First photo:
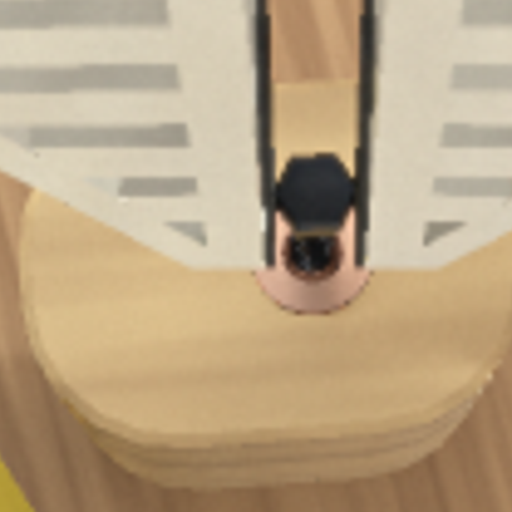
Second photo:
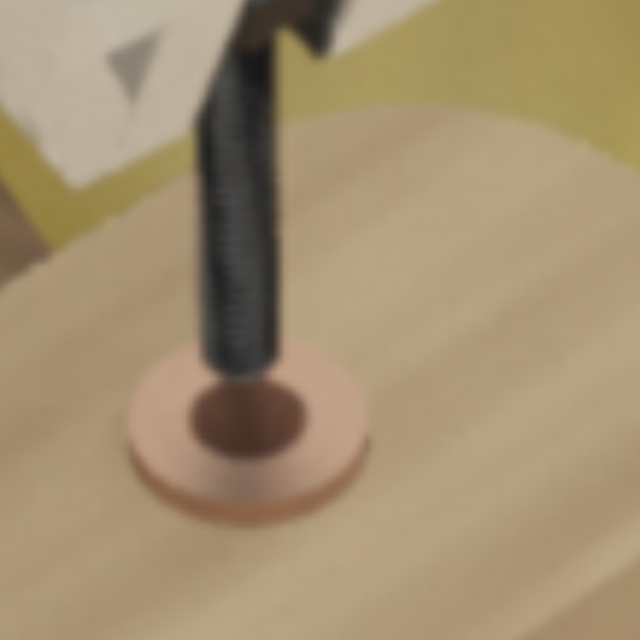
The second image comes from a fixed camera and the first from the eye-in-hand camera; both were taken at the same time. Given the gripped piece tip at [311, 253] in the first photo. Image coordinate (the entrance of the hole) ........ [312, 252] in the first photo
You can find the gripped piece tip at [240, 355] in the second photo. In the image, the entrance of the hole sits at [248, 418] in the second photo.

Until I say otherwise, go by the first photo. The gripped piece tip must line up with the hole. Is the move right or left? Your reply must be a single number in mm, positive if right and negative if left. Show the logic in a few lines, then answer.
Tip at [311, 253], hole at [312, 252]
Gap along the axis ≈ 2.5 mm
Pushed straight in, it lands at [310, 260]
Its miss has a component of 2.0 px left
Scale that way ≈ 14.44 px/mm
Offset = 2.0 / 14.44 = 0.1 mm
=> +0.1
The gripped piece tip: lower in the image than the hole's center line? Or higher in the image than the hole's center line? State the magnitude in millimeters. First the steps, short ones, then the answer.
Tip at [311, 253], hole at [312, 252]
Gap along the axis ≈ 2.5 mm
Pushed straight in, it lands at [310, 260]
Its miss has a component of 8.2 px down in the image
Scale that way ≈ 14.09 px/mm
Offset = 8.2 / 14.09 = 0.6 mm
=> lower, 0.6 mm
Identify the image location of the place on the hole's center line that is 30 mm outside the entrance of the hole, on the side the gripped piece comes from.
[320, 138]
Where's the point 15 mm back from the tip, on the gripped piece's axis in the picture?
[315, 202]
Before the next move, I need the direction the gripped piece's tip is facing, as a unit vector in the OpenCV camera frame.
[-0.02, 0.08, 1.00]
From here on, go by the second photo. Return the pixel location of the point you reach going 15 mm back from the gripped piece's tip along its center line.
[235, 20]
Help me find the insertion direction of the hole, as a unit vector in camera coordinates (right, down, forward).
[0.03, 0.60, 0.80]
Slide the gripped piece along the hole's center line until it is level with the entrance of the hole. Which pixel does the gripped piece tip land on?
[240, 407]
